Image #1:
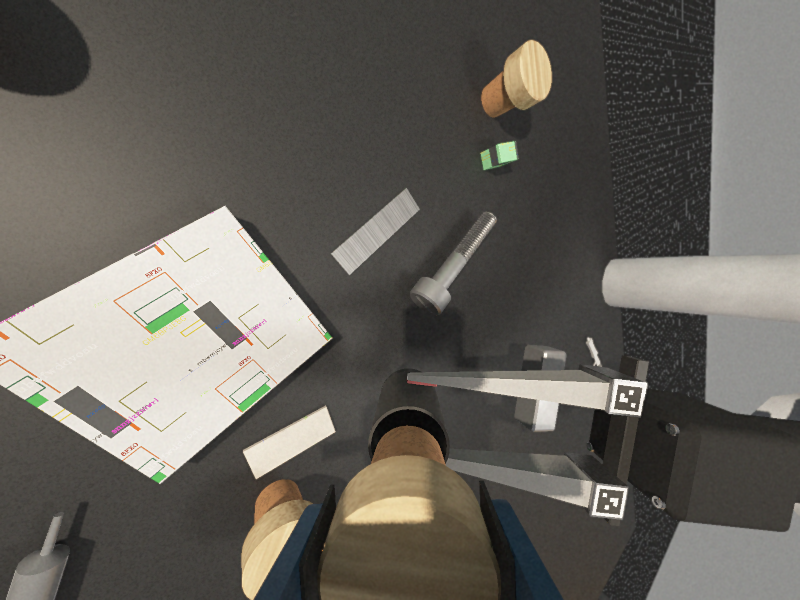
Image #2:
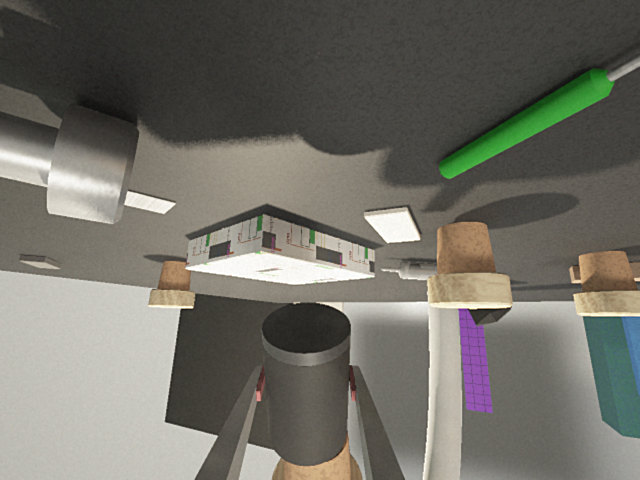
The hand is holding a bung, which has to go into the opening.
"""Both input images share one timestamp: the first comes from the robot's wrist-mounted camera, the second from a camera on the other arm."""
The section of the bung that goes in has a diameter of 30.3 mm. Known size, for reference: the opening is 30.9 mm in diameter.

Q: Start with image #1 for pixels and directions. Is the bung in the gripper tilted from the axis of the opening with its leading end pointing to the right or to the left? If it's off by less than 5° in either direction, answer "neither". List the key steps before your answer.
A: Leading end at (408, 458)
30 mm back along its center line: (408, 527)
If it were straight, that would be at (408, 526)
The difference has a component of 0.2 px to the left
At about 3.51 px/mm, that's 0.2 / 3.51 = 0.1 mm
Its rear end leans asin(0.1 / 30) = 0° that way
Answer: neither
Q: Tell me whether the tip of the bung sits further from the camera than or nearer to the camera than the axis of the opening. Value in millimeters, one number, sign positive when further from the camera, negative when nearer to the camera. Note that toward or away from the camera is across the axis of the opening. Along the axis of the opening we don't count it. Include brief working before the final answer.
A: Image #1: leading end at (408, 458), opening at (408, 446)
Image #2: leading end at (316, 432), opening at (308, 427)
Let g be the gap along the axis, d the offset away from image #1's camera, and s the offset to the right in image #1
s ≈ -0.2 mm
In image #1 it looks 4.3 mm out along the axis: 0.52 g + 0.85 d = 4.3
In image #2 it looks 3.5 mm across the axis (right is positive): 0.98 d - 0.19 s = 3.5
Solving: g = 2.5 mm, d = 3.5 mm
Answer: 3.5
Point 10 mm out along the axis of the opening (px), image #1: (408, 462)
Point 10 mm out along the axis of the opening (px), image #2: (308, 444)
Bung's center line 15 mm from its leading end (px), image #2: (316, 457)
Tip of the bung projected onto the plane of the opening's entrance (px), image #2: (316, 427)
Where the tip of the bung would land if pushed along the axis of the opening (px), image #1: (408, 454)
